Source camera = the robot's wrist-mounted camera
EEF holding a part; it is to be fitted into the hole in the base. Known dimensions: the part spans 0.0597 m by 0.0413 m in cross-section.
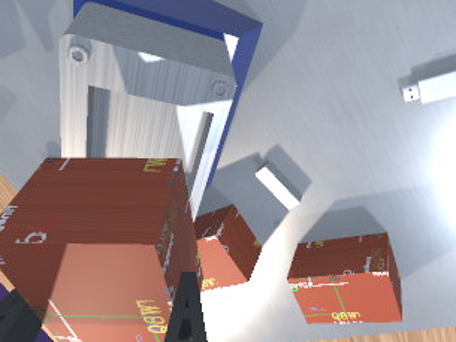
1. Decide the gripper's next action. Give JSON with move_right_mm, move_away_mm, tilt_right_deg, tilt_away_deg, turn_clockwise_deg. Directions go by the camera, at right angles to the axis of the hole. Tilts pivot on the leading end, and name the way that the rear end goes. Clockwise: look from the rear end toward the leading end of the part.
{"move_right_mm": -0.2, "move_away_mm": -6.6, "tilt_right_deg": 10, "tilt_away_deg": -1, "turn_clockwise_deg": 20}
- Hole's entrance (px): x=143, y=168
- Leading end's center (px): x=136, y=226
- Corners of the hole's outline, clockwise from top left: x=88, y=85, x=214, y=113, x=182, y=225, x=83, y=214
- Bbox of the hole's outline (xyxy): [83, 85, 214, 225]
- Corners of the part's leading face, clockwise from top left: x=46, y=157, x=181, y=157, x=203, y=277, x=104, y=276
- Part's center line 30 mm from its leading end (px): x=109, y=299
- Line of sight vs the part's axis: 49.3°
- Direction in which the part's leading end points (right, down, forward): [0.03, -0.67, 0.74]
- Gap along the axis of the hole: 25.5 mm
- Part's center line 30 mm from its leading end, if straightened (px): x=127, y=300
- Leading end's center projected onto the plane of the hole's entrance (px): x=142, y=180
